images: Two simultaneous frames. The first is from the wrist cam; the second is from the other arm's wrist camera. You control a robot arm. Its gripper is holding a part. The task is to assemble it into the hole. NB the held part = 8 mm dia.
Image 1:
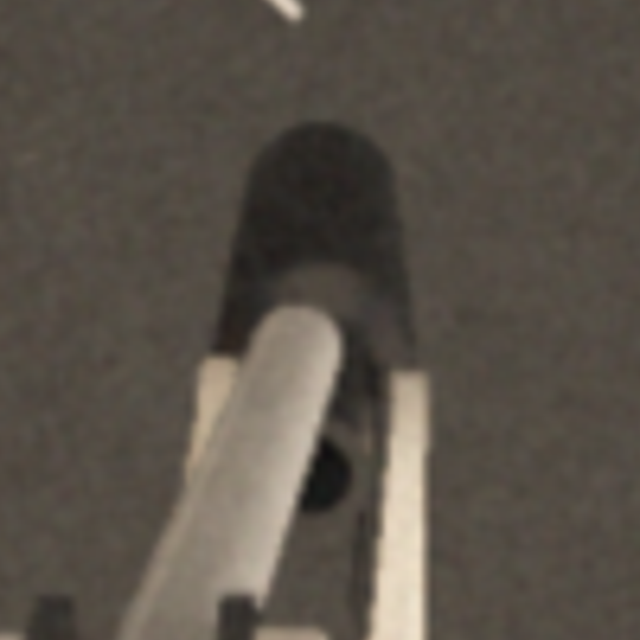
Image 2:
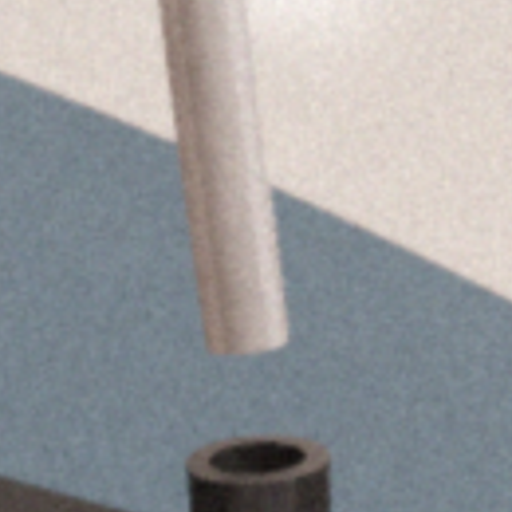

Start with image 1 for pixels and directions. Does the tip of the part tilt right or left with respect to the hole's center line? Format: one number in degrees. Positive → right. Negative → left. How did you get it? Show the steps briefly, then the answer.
Tip at x=297, y=347
50 mm back along its center line: x=219, y=548
If it were straight, that would be at x=283, y=563
The difference has a component of 64.4 px left
At about 14.23 px/mm, that's 64.4 / 14.23 = 4.5 mm
Its back end leans asin(4.5 / 50) = 5° that way, so its tip points right
Answer: 5

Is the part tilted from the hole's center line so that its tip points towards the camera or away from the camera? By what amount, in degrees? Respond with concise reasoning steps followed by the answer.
Tip at x=297, y=347
50 mm back along its center line: x=219, y=548
If it were straight, that would be at x=283, y=563
The difference has a component of 10.9 px towards the camera
At about 13.02 px/mm, that's 10.9 / 13.02 = 0.8 mm
Its back end leans asin(0.8 / 50) = 1° that way, so its tip points away from the camera
Answer: Away, 1°

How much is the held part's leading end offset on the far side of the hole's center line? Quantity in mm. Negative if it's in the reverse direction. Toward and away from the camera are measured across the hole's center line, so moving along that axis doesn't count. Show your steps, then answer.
Image 1: tip at x=297, y=347, hole at x=309, y=475
Image 2: tip at x=247, y=344, hole at x=257, y=457
Let g be the gap along the axis, d the offset away from image 1's camera, and s the offset to the right in image 1
s ≈ -1.8 mm
In image 1 it looks -11.9 mm out along the axis: 0.36 g + 0.93 d + 0.01 s = -11.9
In image 2 it looks 11.1 mm out along the axis: 0.94 g - 0.33 d - 0.03 s = 11.1
Solving: g = 6.4 mm, d = -15.3 mm
Answer: -15.3
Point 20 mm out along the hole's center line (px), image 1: x=306, y=556
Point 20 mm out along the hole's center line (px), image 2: x=246, y=231
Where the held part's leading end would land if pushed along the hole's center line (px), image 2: x=250, y=406
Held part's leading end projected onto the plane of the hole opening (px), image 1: x=298, y=327

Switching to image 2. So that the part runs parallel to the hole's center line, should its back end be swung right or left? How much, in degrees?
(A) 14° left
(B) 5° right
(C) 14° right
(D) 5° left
B

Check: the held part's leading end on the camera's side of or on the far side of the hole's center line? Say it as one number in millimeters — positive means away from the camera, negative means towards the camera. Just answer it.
15.3
